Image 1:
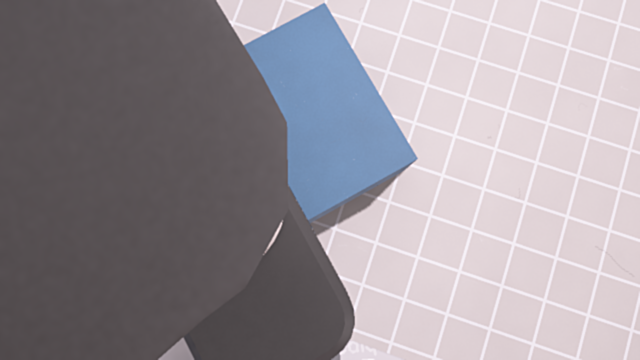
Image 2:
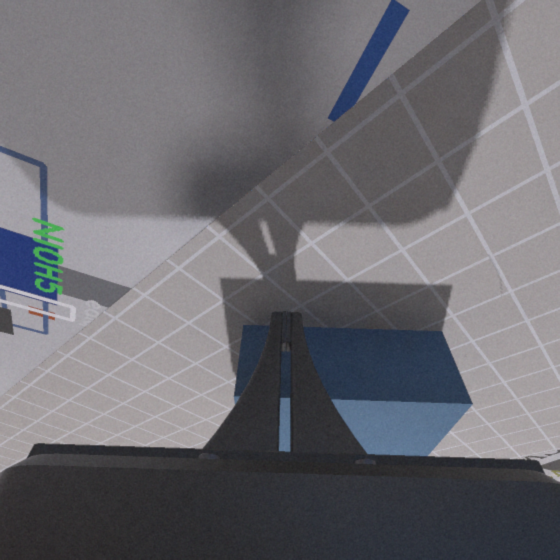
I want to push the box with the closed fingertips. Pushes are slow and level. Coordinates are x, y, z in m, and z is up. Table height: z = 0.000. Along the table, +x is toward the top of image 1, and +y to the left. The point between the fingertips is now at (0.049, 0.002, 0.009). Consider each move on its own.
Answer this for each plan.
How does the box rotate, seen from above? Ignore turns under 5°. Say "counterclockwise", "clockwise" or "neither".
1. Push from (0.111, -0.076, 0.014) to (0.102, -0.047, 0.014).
neither
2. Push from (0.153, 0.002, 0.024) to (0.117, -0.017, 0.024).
neither
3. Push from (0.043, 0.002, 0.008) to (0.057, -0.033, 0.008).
counterclockwise
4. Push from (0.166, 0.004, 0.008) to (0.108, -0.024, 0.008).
neither
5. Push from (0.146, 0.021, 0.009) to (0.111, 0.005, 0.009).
counterclockwise
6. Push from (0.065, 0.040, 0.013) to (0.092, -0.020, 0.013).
neither
